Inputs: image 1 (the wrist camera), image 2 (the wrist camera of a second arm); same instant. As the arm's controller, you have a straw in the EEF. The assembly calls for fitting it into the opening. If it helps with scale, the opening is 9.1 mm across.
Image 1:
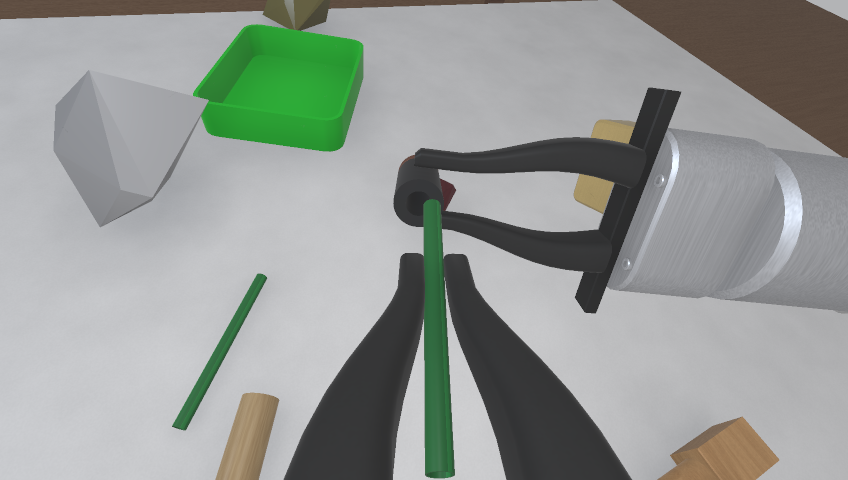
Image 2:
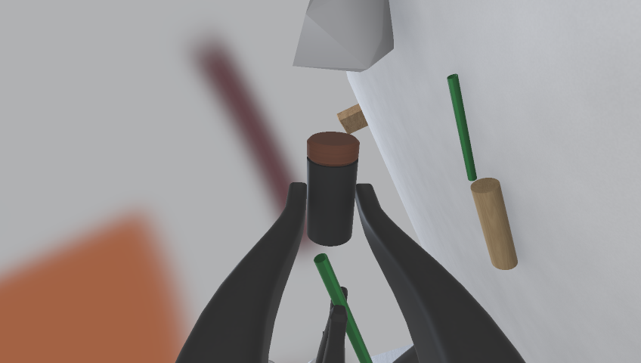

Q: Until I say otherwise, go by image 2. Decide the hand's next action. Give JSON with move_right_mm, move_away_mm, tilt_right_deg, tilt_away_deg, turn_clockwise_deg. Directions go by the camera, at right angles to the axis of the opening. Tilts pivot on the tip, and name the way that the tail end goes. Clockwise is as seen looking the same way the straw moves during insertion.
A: {"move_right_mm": 3.1, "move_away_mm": 4.1, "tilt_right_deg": -21, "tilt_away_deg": 1, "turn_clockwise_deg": 0}
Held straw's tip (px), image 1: [432, 205]
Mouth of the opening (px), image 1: [418, 203]
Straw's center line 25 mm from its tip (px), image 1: [433, 265]
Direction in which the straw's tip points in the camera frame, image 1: [0.00, -0.72, 0.69]
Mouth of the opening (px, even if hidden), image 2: [329, 232]
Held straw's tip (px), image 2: [320, 258]
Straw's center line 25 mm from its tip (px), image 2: [340, 302]
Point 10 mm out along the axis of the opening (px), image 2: [328, 252]
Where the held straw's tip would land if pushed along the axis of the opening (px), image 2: [321, 238]
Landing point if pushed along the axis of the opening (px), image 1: [431, 196]
